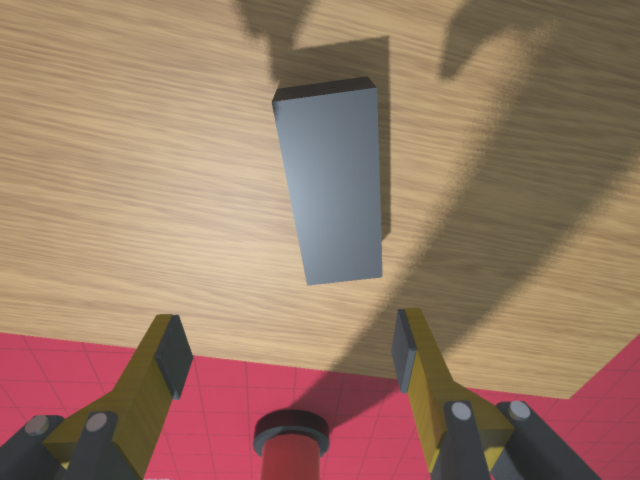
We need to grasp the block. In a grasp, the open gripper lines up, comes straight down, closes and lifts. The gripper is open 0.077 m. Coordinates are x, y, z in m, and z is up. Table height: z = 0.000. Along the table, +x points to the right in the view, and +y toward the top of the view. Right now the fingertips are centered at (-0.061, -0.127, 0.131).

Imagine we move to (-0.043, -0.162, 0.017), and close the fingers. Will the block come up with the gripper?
Yes.

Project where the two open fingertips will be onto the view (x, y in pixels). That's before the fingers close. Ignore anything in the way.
(272, 241) and (381, 238)

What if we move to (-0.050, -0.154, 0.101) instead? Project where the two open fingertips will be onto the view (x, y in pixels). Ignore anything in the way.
(238, 324) and (396, 320)

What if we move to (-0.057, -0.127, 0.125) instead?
(200, 323) and (399, 318)

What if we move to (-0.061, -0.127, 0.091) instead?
(211, 268) and (376, 264)

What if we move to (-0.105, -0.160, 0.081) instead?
(145, 306) and (287, 303)

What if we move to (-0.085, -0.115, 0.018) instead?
(197, 180) and (321, 177)

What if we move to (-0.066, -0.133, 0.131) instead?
(177, 347) and (379, 341)

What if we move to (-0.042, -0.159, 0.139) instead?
(245, 405) and (434, 399)
